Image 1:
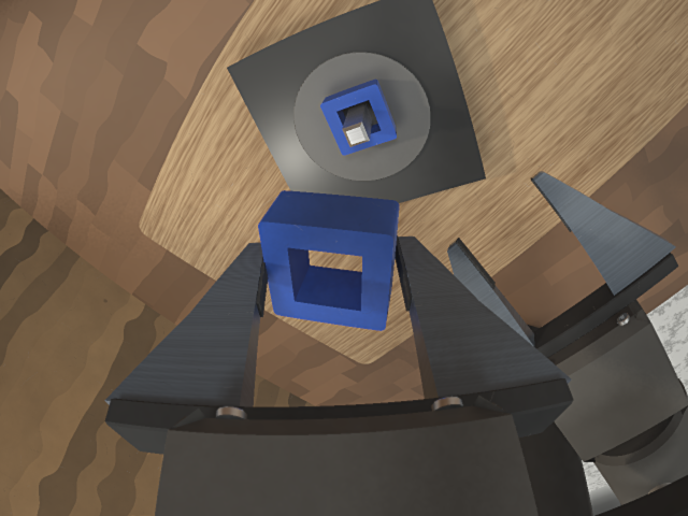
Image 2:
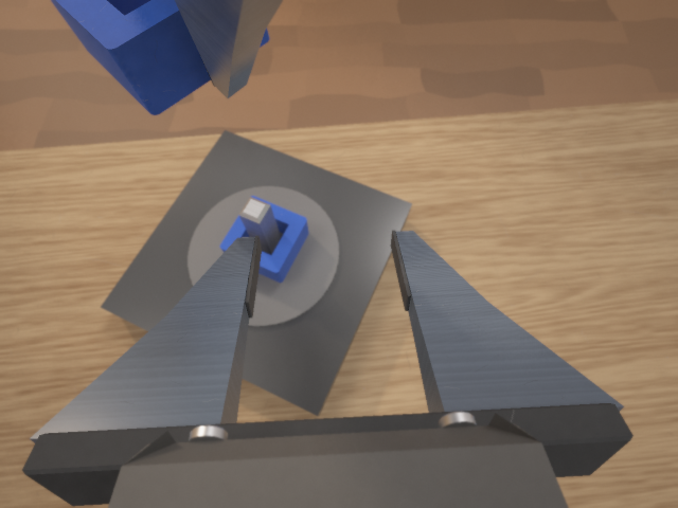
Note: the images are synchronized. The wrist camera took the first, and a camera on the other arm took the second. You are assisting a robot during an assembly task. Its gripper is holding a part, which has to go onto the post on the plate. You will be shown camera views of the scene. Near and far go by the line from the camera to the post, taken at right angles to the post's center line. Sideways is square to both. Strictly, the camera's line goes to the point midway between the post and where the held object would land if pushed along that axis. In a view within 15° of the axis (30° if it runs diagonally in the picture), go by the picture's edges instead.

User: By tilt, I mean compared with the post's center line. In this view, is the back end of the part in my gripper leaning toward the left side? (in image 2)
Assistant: Yes
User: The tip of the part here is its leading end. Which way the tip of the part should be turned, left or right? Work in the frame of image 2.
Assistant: It should be turned to the left.
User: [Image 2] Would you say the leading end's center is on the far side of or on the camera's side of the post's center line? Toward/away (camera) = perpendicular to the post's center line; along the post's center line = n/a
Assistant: camera's side
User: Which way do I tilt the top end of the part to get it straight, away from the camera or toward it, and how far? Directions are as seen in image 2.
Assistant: Toward the camera, 5 degrees
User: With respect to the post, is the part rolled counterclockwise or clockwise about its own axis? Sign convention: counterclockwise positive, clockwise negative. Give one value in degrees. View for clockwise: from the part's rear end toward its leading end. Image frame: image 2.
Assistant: -22
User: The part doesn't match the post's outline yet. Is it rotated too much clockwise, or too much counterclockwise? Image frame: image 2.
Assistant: It's rotated too much clockwise.
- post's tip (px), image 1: (355, 135)
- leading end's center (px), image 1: (338, 244)
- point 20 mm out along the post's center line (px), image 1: (352, 150)
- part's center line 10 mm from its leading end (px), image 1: (331, 265)
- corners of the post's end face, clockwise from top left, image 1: (345, 131), (359, 126), (365, 140), (351, 144)
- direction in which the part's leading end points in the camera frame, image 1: [0.20, -0.61, 0.76]
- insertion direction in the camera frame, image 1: [0.10, -0.61, 0.79]
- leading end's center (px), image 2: (177, 45)
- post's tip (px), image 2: (254, 208)
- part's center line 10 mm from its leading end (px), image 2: (156, 3)
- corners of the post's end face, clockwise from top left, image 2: (251, 198), (265, 204), (257, 218), (242, 211)
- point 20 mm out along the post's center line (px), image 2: (244, 184)
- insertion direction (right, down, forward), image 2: [0.00, 0.38, 0.93]
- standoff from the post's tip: 86.7 mm
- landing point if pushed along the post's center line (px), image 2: (250, 214)
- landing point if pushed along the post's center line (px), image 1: (358, 141)
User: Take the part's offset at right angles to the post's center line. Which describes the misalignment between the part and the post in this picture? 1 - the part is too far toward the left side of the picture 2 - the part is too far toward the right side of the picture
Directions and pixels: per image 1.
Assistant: 2
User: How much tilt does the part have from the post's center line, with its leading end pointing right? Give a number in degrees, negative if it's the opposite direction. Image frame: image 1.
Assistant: 6
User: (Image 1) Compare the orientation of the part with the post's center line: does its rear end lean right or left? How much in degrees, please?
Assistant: 6° left
